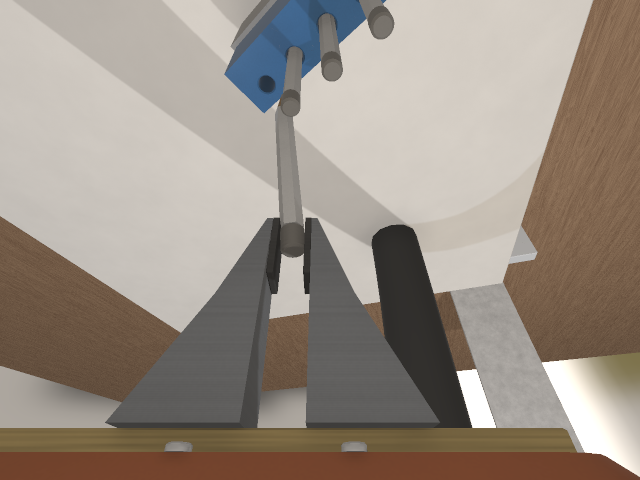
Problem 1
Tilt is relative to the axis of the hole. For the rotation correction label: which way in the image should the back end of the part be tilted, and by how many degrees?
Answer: Left, 6°

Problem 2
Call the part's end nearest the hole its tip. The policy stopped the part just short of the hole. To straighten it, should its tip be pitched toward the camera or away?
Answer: Its tip should be pitched away from the camera.

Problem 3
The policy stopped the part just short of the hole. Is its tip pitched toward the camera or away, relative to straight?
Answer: Its tip is pitched toward the camera.

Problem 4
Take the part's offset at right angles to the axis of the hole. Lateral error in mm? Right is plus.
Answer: 10.3 mm

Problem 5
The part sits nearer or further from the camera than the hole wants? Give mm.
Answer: Nearer, 10.6 mm.

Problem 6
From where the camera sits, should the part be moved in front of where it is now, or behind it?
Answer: behind
